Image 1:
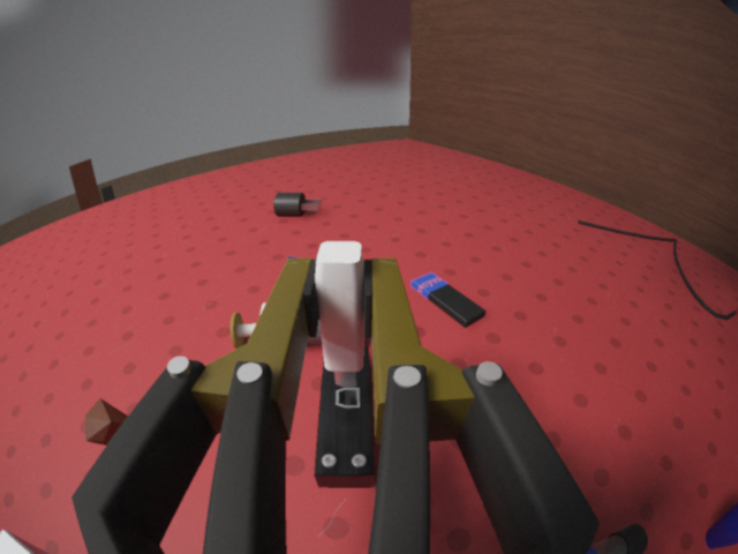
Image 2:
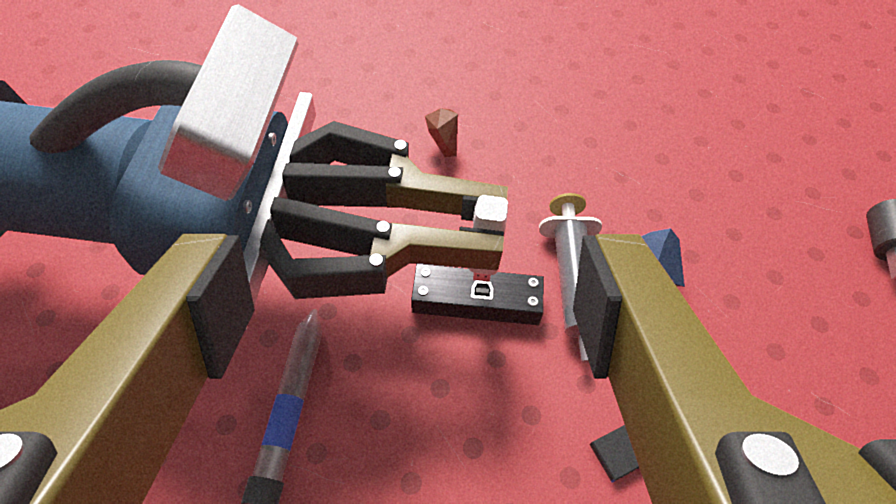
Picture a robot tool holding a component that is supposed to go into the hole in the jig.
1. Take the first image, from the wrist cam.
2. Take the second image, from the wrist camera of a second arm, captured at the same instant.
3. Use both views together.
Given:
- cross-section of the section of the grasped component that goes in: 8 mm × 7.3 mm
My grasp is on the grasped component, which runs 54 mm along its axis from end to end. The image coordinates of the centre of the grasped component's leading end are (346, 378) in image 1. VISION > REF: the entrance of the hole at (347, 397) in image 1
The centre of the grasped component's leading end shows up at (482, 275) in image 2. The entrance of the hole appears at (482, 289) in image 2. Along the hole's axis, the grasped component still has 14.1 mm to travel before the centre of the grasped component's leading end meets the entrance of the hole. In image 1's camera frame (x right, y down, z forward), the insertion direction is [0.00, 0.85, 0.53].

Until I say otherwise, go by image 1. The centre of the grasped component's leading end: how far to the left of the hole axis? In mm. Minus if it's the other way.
0
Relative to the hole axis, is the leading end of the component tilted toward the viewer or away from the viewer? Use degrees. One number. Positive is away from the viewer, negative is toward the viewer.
0
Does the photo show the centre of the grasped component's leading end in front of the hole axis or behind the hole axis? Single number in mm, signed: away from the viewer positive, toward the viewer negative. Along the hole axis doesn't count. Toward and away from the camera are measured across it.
-1
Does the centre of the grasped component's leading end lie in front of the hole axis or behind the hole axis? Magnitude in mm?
in front, 1 mm
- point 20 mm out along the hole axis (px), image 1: (345, 366)
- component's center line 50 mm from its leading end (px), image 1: (340, 264)
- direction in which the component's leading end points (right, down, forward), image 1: [0.00, 0.85, 0.53]
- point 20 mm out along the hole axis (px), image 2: (485, 269)
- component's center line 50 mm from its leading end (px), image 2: (491, 213)
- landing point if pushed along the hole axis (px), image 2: (479, 289)
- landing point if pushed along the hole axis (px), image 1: (347, 399)
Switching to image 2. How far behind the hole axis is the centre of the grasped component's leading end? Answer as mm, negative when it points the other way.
0
